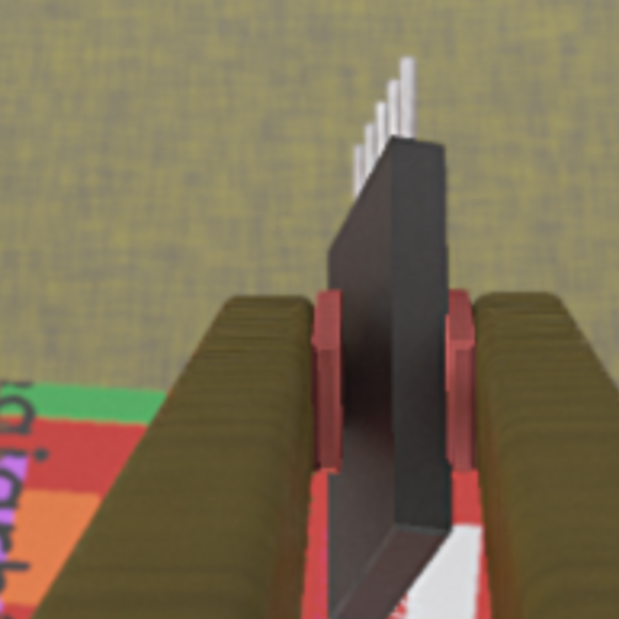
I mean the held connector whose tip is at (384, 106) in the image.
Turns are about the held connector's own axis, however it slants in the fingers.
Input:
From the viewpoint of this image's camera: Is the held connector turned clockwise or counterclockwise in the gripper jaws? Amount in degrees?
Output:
18° clockwise
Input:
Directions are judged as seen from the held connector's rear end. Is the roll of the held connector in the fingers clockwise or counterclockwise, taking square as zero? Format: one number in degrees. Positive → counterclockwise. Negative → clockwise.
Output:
-18
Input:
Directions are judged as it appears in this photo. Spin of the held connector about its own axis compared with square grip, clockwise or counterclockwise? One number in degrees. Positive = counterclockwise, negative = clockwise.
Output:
-18
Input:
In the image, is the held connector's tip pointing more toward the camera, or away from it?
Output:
away
